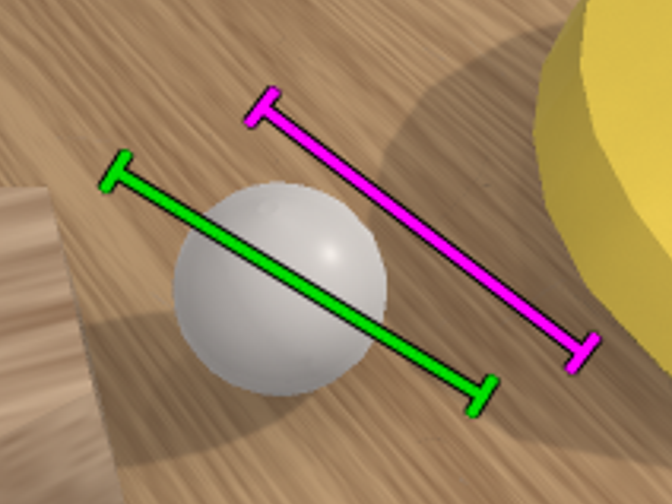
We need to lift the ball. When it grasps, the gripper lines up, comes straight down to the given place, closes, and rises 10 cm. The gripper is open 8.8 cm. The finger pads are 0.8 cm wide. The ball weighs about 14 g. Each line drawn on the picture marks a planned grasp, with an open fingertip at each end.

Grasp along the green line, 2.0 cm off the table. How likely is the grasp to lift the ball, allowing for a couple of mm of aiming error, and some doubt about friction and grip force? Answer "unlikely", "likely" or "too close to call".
likely
